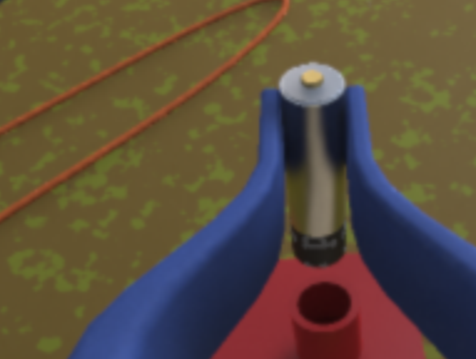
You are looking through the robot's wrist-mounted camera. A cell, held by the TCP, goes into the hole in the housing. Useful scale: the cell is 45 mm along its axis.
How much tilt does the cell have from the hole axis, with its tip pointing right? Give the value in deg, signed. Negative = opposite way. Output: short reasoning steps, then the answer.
Tip at (319, 248)
30 mm back along its center line: (314, 144)
If it were straight, that would be at (307, 144)
The difference has a component of 6.9 px right
At about 5.9 px/mm, that's 6.9 / 5.9 = 1.2 mm
Its top leans asin(1.2 / 30) = 2° that way, so its tip points left
So: -2
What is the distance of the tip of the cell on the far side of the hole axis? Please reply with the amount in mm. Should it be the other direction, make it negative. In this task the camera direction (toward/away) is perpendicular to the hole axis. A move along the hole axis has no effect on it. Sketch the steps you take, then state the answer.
Tip at (319, 248), hole at (324, 303)
Gap along the axis ≈ 15.4 mm
Pushed straight in, it lands at (323, 290)
Its miss has a component of 12.8 px farther from the camera
Scale that way ≈ 3.81 px/mm
Offset = 12.8 / 3.81 = 3.4 mm
So: 3.4
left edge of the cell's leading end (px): (293, 250)
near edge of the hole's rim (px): (326, 325)
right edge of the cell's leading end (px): (344, 246)
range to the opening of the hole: 16.4 cm
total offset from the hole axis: 3.4 mm
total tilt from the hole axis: 2°
